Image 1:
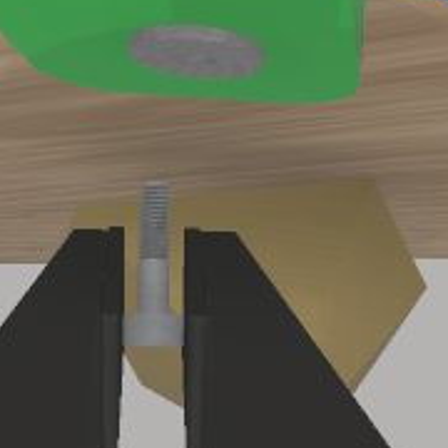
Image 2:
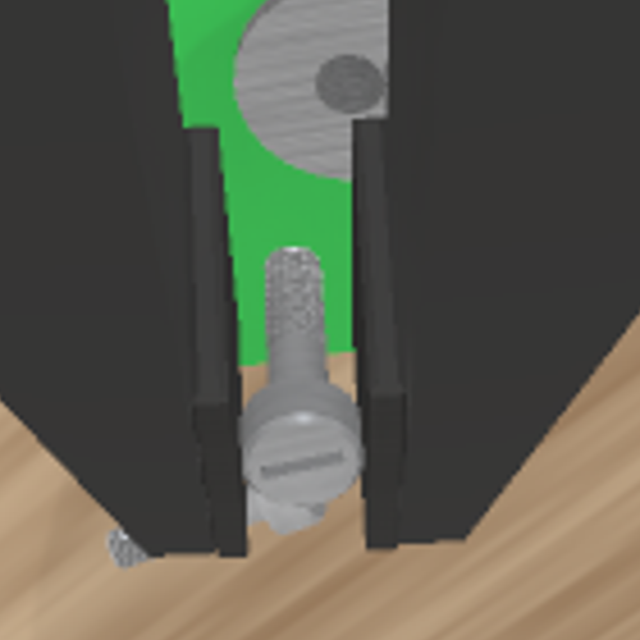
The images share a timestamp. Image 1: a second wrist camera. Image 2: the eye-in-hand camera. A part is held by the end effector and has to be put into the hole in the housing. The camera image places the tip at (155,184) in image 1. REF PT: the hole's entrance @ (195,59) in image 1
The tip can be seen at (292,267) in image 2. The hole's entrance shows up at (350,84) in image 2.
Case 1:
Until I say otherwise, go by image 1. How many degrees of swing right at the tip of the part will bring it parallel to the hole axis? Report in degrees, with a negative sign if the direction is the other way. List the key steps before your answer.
Tip at (155,184)
20 mm back along its center line: (153,344)
If it were straight, that would be at (137,343)
The difference has a component of 15.5 px right
At about 8.12 px/mm, that's 15.5 / 8.12 = 1.9 mm
Its rear end leans asin(1.9 / 20) = 5° that way, so its tip points left
Answer: +5

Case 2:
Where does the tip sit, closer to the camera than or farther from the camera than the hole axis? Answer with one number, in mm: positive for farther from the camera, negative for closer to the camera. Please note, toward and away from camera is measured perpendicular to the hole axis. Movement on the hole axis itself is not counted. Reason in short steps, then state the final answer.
Image 1: tip at (155,184), hole at (195,59)
Image 2: tip at (292,267), hole at (350,84)
Let g be the gap along the axis, d the offset away from image 1's camera, and s the offset to the right in image 1
s ≈ -3.3 mm
In image 1 it looks 16.1 mm out along the axis: 0.96 g + 0.28 d = 16.1
In image 2 it looks 12.7 mm out along the axis: 0.54 g + 0.84 d - 0.08 s = 12.7
Solving: g = 15.3 mm, d = 5.0 mm
Answer: +5.0
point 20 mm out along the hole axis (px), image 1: (178,218)
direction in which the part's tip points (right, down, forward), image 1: [0.01, -0.98, 0.17]
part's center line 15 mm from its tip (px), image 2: (299,409)
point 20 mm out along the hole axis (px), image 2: (336,250)
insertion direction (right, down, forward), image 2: [0.07, -0.65, 0.76]
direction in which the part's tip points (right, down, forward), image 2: [-0.02, -0.64, 0.76]
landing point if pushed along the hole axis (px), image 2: (306,141)
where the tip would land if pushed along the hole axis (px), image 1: (168,67)
